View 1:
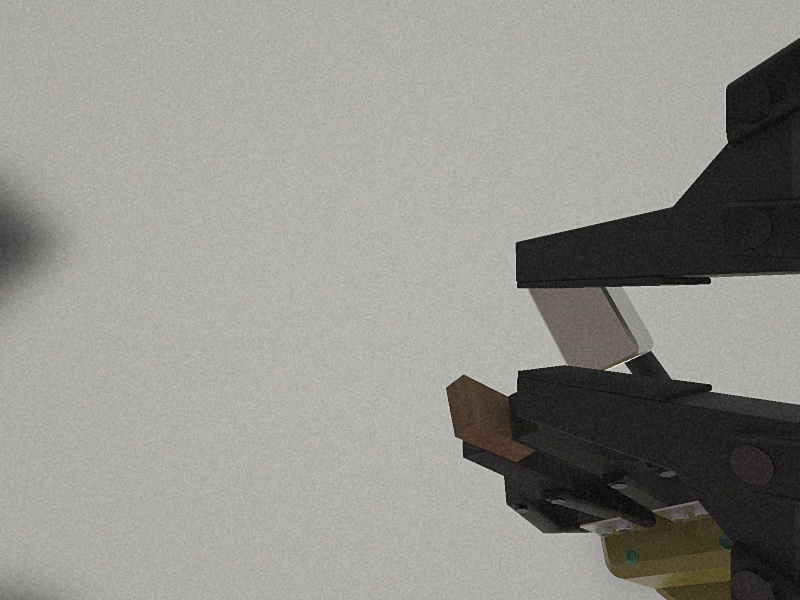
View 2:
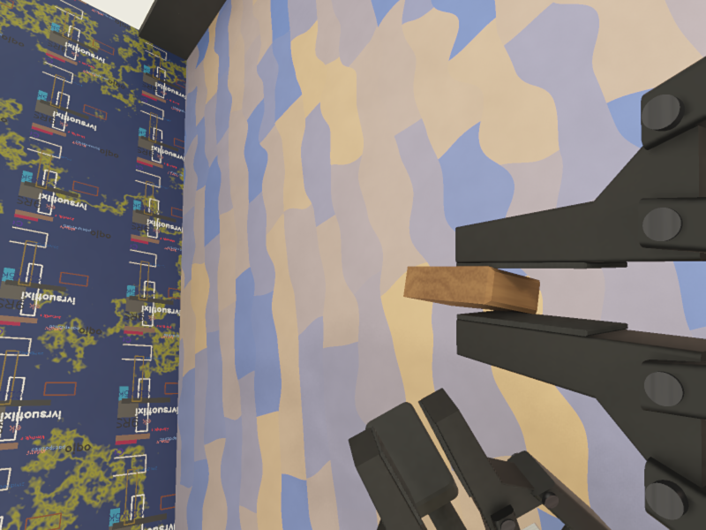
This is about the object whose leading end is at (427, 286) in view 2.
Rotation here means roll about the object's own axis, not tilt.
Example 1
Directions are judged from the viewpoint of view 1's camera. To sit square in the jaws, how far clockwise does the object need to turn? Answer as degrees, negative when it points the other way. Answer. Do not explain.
+11

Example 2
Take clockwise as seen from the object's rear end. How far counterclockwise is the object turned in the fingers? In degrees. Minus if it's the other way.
-11

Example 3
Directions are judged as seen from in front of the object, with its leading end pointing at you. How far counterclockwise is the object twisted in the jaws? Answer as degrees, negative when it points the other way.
+11

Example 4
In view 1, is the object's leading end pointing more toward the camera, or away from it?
toward

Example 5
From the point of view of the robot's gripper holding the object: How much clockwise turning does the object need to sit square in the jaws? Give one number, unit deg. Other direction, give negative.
-11
